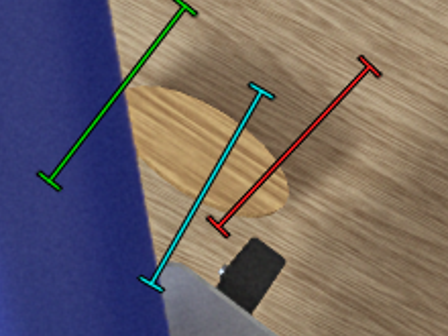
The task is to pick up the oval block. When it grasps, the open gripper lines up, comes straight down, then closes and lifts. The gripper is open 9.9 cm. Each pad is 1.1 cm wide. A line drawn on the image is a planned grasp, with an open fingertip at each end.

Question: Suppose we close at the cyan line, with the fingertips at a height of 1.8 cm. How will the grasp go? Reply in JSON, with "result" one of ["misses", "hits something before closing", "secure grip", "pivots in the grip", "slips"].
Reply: {"result": "secure grip"}
